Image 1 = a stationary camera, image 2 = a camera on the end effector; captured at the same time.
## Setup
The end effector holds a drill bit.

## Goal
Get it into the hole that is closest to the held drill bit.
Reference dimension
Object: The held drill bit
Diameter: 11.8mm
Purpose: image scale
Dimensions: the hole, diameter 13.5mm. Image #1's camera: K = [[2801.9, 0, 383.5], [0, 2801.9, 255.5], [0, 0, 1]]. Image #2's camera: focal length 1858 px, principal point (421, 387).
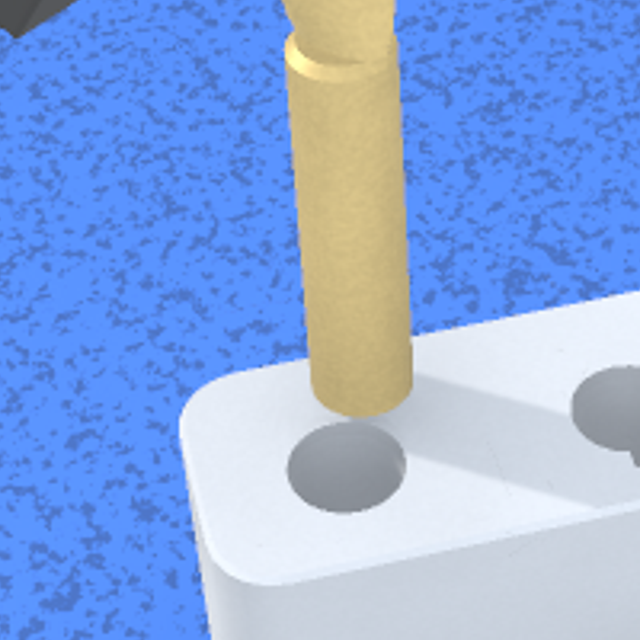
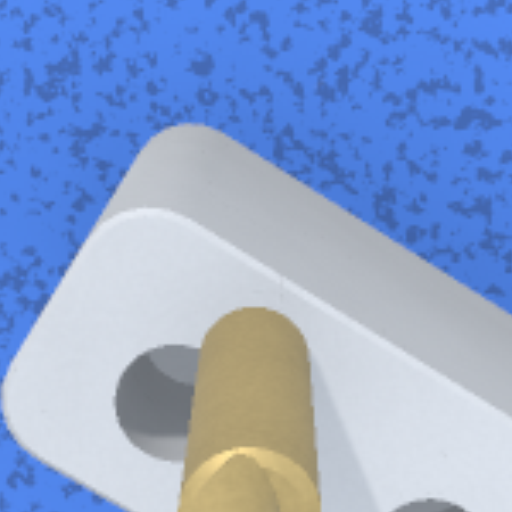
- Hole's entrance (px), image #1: (346, 466)
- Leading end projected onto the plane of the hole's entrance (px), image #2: (255, 352)
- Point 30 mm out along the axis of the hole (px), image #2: (148, 503)
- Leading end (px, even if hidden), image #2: (254, 357)
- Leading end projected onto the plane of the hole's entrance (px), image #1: (363, 398)

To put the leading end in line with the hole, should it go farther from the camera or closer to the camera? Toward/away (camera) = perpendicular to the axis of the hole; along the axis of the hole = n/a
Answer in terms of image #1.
Closer

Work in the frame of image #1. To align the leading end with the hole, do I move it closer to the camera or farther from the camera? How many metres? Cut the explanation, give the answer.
Closer, 0.010 m

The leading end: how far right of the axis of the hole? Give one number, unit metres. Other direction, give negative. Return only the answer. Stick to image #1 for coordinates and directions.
+0.003

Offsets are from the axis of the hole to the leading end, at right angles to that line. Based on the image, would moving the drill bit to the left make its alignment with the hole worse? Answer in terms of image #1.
No

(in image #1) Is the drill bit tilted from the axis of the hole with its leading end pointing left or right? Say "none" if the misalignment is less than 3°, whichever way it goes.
none
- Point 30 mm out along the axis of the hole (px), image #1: (329, 280)
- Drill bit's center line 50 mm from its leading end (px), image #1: (340, 43)
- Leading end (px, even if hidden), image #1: (362, 387)
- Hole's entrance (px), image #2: (176, 403)
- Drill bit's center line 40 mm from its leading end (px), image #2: (250, 477)

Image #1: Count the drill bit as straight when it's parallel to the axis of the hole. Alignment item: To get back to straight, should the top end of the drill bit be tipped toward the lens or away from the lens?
The top end should be tipped 2.7° toward the lens.

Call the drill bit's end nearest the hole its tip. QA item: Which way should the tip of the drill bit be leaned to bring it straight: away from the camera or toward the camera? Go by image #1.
The tip should be leaned 2.7° away from the camera.

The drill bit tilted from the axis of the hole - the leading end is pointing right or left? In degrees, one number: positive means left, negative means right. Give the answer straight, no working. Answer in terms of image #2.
+2.0

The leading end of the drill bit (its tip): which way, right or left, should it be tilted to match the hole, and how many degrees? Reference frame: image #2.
Right, 2.0°
